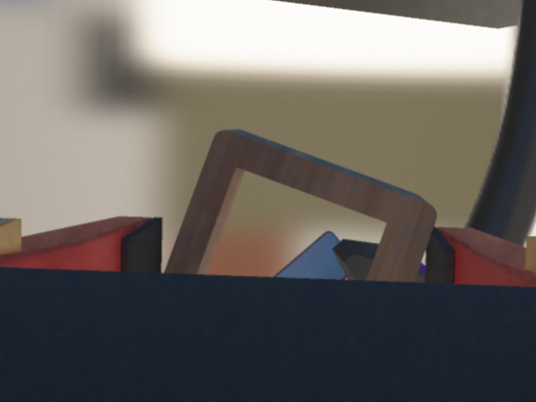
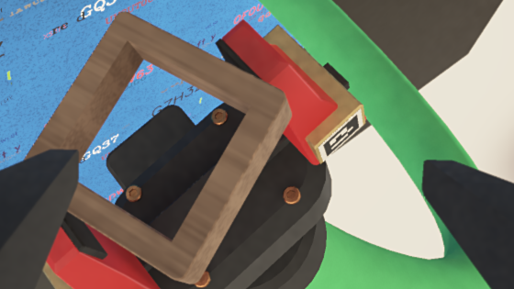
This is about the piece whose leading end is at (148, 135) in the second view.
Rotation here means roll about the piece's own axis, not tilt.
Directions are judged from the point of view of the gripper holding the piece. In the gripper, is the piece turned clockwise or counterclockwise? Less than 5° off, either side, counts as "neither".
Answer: Clockwise
